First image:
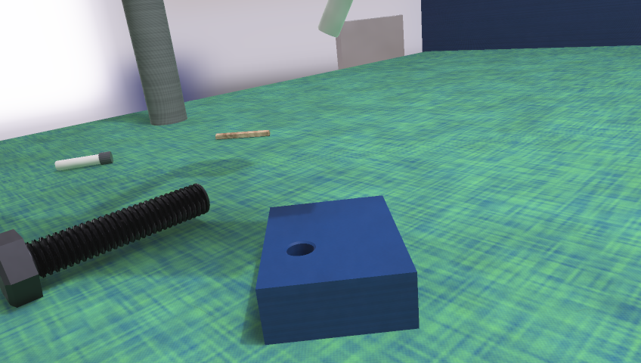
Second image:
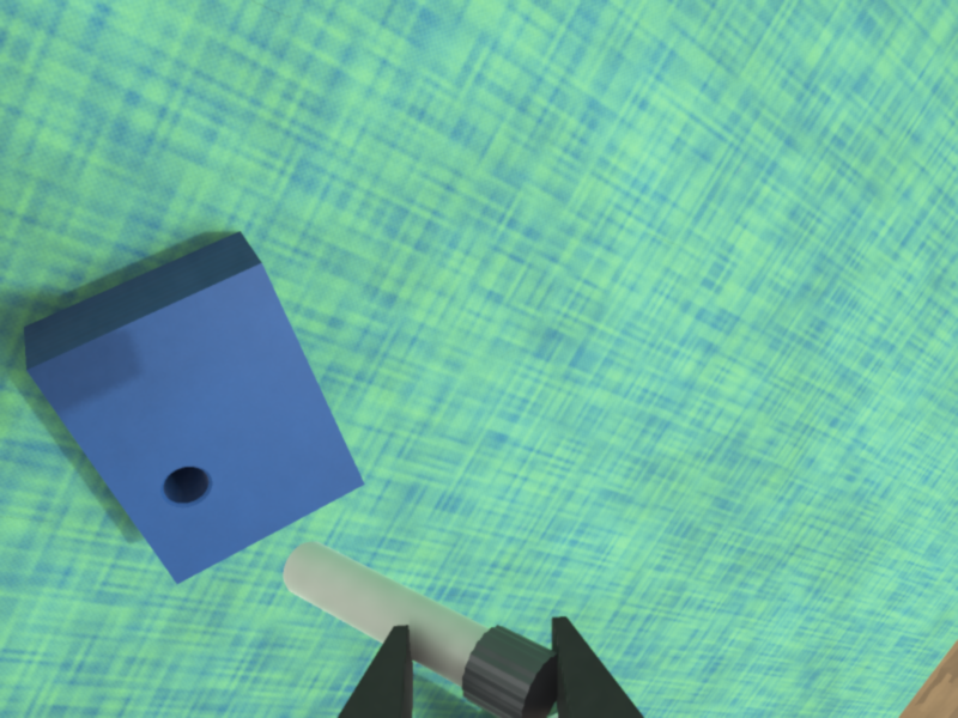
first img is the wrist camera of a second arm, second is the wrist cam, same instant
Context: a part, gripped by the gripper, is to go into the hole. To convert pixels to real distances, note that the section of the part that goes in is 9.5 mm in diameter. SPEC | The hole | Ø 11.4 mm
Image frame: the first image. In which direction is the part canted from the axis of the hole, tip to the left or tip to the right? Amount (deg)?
left, 28°
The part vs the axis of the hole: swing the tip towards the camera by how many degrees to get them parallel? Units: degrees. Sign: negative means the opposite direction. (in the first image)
6
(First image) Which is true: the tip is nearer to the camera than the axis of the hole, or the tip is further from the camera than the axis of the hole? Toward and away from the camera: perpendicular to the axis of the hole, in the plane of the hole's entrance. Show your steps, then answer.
The first image: tip at (327, 33), hole at (300, 248)
The second image: tip at (301, 565), hole at (186, 486)
Let g be the gap along the axis, d the offset away from the first image's camera, and s the offset to the right in the first image
s ≈ 20.9 mm
In the first image it looks 86.1 mm out along the axis: 0.89 g + 0.46 d - 0.03 s = 86.1
In the second image it looks 19.1 mm out along the axis: 0.58 g - 0.8 d - 0.17 s = 19.1
Solving: g = 81.5 mm, d = 30.8 mm
Final answer: further
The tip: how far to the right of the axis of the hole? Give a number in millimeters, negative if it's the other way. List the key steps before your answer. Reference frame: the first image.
Tip at (327, 33), hole at (300, 248)
Gap along the axis ≈ 81.8 mm
Pushed straight in, it lands at (344, 213)
Its miss has a component of 47.3 px to the right
Scale that way ≈ 2.26 px/mm
Offset = 47.3 / 2.26 = 20.9 mm
Final answer: 20.9
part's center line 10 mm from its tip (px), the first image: (336, 9)
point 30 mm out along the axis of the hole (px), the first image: (291, 179)
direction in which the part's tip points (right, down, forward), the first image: [-0.38, 0.84, 0.38]
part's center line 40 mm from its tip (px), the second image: (489, 665)
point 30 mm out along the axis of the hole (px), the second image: (208, 557)
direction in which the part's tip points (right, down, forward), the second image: [-0.81, -0.25, 0.53]
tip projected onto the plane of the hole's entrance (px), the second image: (211, 359)
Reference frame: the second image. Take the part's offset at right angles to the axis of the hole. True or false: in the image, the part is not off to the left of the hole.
True
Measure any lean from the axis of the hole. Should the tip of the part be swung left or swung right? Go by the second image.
It should be swung right.
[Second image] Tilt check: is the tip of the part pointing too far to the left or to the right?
left
